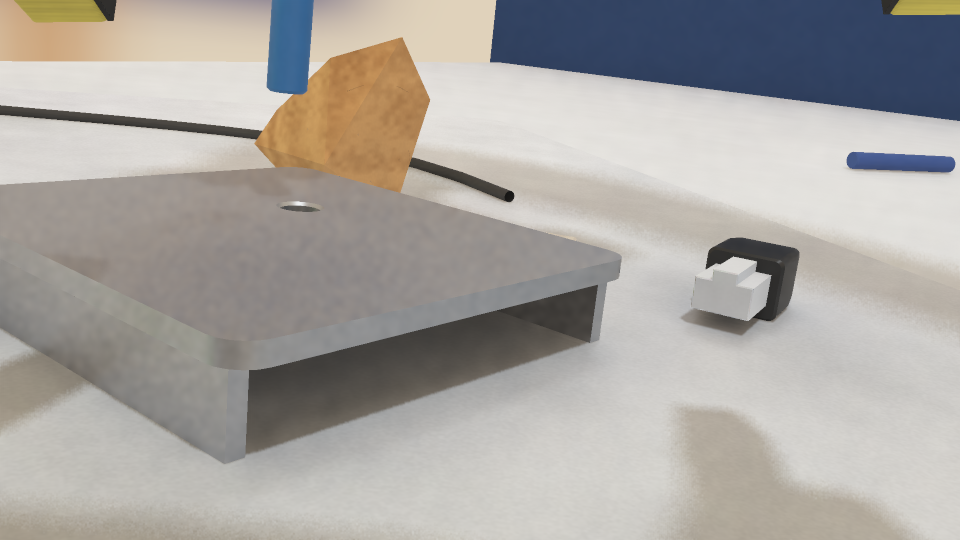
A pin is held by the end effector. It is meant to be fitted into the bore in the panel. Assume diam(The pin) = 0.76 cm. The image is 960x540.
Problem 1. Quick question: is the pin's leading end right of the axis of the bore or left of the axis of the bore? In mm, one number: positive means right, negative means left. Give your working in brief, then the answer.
Bottom at (286, 92), bore at (300, 206)
Gap along the axis ≈ 21.0 mm
Pushed straight in, it lands at (281, 201)
Its miss has a component of 19.6 px left
Scale that way ≈ 5.29 px/mm
Offset = 19.6 / 5.29 = 3.7 mm
Final answer: -3.7

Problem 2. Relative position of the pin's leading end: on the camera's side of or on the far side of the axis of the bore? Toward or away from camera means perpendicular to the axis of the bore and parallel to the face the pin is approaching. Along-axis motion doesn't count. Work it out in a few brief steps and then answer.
Bottom at (286, 92), bore at (300, 206)
Gap along the axis ≈ 21.0 mm
Pushed straight in, it lands at (281, 201)
Its miss has a component of 4.3 px away from the camera
Scale that way ≈ 1.06 px/mm
Offset = 4.3 / 1.06 = 4.1 mm
Final answer: far side
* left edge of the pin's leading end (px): (269, 90)
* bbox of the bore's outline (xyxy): [279, 202, 321, 211]
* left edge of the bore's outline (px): (279, 205)
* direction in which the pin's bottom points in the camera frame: [-0.12, 0.96, 0.25]
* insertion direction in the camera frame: [-0.10, 0.96, 0.25]
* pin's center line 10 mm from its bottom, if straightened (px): (289, 37)
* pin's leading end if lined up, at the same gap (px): (306, 95)
